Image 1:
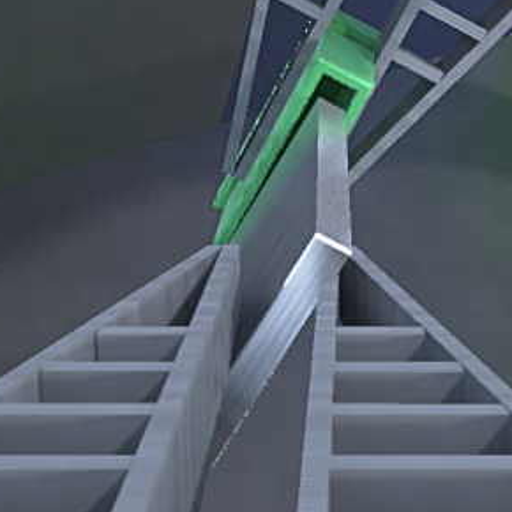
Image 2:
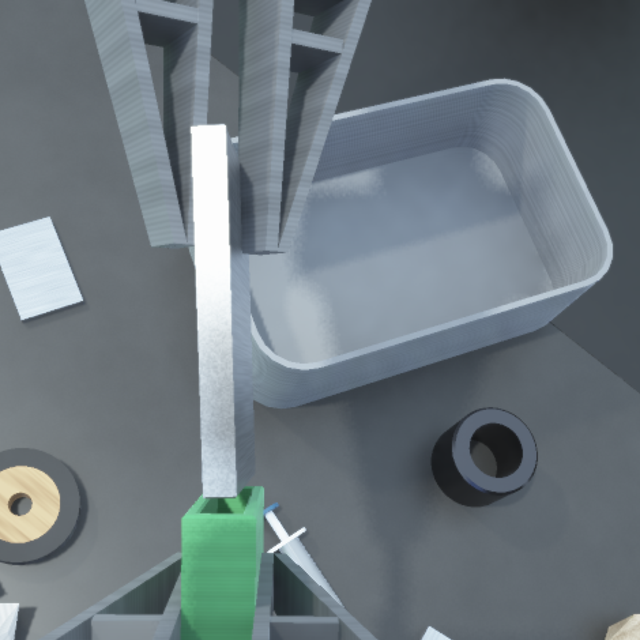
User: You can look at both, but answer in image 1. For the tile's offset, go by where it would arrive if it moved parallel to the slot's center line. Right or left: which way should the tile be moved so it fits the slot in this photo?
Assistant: right
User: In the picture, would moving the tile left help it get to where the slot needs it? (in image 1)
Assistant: No
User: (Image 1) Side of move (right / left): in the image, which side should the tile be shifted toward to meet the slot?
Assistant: Right
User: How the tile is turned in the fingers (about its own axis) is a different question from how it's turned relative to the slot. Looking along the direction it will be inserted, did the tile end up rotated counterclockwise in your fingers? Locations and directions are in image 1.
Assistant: No
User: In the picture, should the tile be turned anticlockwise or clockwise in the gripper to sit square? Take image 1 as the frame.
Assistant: anticlockwise
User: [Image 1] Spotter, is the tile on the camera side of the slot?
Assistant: No
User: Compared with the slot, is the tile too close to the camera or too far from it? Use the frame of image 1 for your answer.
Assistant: Too far
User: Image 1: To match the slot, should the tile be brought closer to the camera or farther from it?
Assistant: Closer
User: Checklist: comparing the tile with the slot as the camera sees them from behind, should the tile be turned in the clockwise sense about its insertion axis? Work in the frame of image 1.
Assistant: No
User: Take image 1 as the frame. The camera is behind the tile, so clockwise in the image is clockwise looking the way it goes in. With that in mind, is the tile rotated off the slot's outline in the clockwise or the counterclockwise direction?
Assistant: It's rotated off in the clockwise direction.
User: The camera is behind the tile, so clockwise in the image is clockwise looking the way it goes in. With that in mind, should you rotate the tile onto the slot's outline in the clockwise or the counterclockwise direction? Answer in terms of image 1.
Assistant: Rotate it in the counterclockwise direction.
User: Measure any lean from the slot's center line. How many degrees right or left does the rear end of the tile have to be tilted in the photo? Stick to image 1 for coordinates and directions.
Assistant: 2° left.
